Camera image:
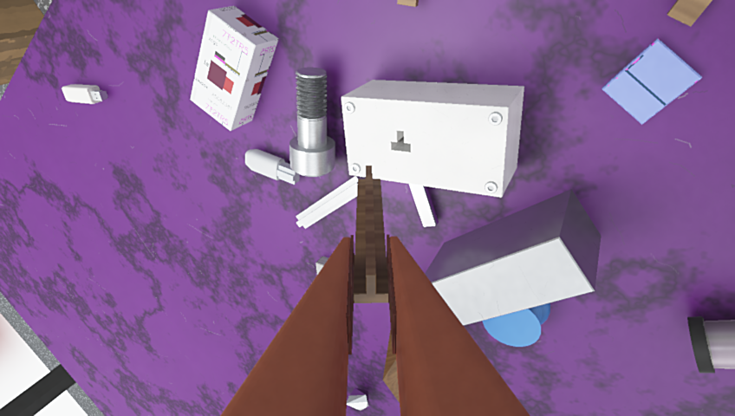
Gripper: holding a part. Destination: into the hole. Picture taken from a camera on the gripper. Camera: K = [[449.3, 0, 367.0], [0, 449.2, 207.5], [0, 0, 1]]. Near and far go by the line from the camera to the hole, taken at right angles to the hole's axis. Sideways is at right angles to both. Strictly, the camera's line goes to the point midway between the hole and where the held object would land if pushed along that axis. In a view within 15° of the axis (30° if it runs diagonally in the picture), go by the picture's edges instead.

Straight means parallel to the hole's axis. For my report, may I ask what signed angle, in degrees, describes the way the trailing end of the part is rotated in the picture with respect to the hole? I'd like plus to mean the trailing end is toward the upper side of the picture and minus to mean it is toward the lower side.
-17.8°
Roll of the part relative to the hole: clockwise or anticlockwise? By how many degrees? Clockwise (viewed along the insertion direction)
3.2 deg clockwise
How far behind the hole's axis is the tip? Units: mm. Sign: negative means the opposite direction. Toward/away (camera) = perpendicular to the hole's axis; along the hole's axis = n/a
-5.7
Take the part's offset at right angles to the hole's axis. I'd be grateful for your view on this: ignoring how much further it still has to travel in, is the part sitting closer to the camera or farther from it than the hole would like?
closer
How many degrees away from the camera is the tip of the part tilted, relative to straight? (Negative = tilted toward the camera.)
21.3°
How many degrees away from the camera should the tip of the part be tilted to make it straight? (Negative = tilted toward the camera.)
-21.3°
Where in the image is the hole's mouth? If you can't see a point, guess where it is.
[400, 141]
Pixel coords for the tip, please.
[369, 175]
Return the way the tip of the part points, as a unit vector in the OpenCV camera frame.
[0.00, -0.47, 0.88]
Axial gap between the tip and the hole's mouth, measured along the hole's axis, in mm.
49.3 mm
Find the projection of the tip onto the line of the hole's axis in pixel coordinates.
[358, 177]
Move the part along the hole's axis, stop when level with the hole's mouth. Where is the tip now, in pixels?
[410, 138]
